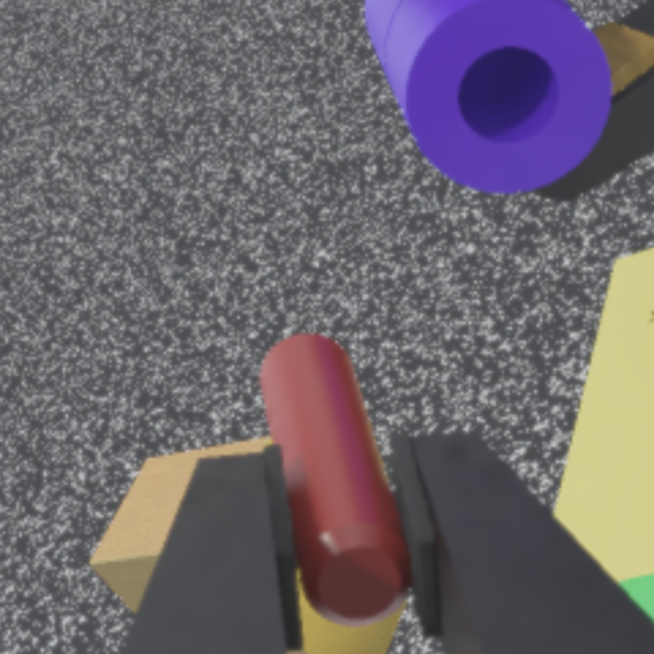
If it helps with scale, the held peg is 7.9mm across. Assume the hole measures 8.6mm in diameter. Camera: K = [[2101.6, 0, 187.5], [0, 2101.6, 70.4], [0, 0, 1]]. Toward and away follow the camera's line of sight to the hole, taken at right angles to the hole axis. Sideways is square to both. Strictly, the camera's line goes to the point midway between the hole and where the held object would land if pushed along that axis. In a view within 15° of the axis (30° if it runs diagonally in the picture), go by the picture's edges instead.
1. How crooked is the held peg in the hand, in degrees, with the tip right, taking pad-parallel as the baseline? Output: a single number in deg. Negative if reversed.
-2
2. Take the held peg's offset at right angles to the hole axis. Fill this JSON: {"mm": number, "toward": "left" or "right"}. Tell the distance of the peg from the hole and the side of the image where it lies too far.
{"mm": 24, "toward": "left"}
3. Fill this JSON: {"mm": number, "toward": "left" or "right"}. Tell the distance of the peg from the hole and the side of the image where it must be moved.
{"mm": 24, "toward": "right"}
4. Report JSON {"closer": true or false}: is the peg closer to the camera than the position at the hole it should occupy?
{"closer": false}
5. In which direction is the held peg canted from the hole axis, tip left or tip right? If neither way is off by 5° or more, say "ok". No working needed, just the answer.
ok
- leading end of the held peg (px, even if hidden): (305, 371)
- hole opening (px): (508, 95)
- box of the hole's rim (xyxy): [458, 46, 558, 143]
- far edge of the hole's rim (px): (524, 140)
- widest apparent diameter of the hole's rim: 102 px
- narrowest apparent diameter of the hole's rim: 95 px
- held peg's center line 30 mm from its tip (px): (349, 542)
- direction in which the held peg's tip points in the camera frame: [-0.05, -0.27, 0.96]
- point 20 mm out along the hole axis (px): (554, 170)
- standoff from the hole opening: 7 mm
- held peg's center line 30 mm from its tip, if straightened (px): (340, 545)
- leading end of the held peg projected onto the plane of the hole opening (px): (299, 339)
